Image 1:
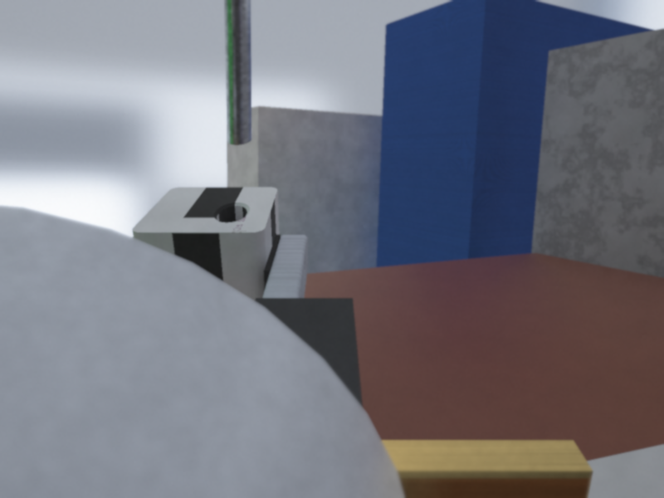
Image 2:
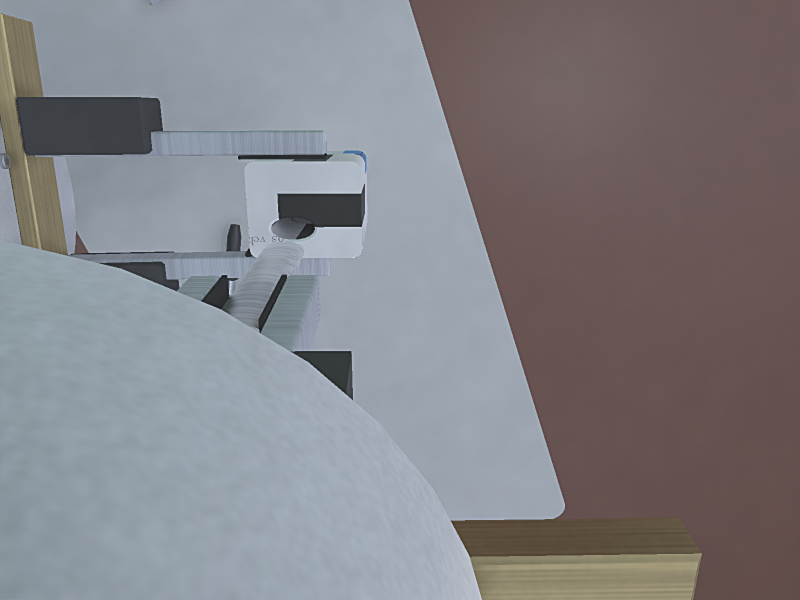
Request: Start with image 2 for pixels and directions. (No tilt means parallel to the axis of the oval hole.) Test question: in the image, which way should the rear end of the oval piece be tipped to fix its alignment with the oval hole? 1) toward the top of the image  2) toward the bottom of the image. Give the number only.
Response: 1
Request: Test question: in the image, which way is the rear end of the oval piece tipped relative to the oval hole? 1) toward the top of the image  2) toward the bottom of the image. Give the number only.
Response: 2
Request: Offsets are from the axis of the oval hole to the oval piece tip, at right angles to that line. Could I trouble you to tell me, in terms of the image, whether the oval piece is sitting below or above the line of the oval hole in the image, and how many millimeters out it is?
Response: Below, 3.3 mm
